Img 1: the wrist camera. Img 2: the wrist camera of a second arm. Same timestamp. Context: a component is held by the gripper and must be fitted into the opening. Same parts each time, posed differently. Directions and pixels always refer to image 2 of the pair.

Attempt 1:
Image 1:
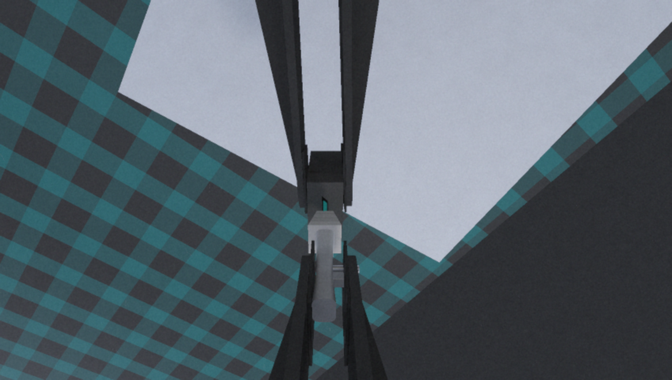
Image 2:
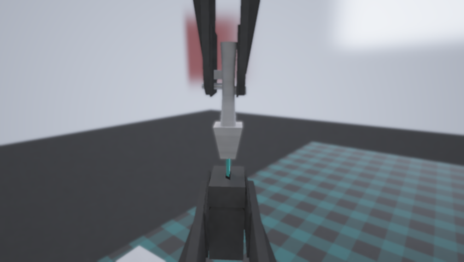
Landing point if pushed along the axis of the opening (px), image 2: (227, 175)

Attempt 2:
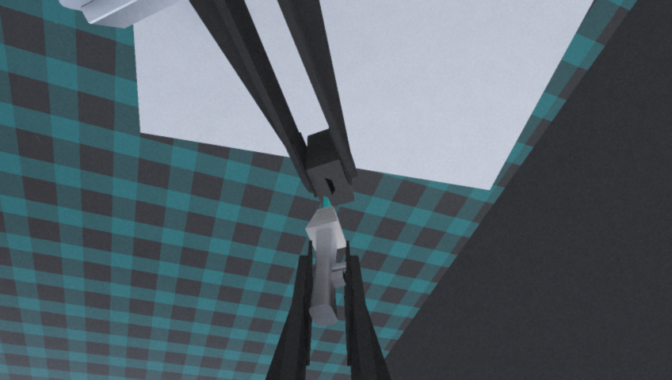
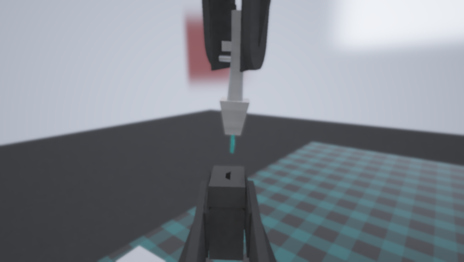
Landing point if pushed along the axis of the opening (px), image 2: (231, 175)

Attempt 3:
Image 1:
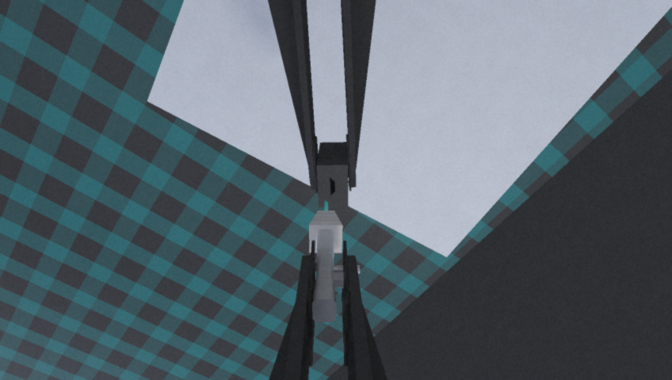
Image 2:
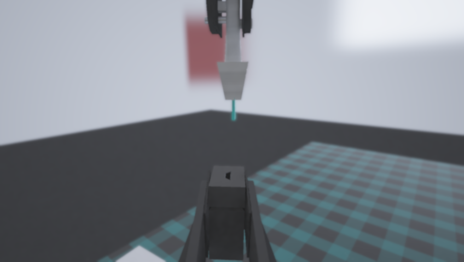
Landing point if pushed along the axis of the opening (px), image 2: (232, 178)

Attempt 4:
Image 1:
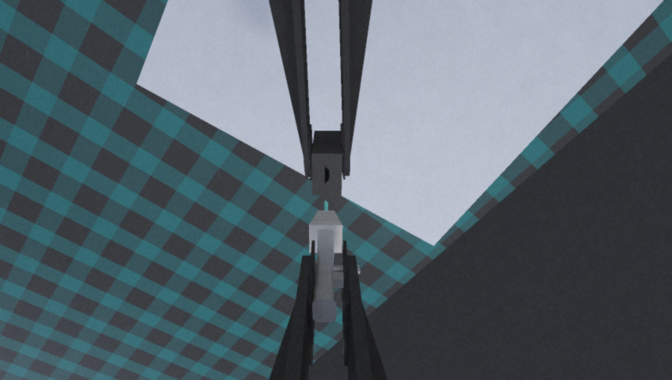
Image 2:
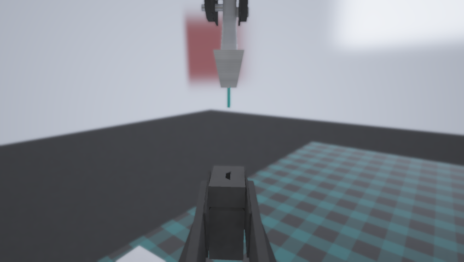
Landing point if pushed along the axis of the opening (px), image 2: (227, 175)
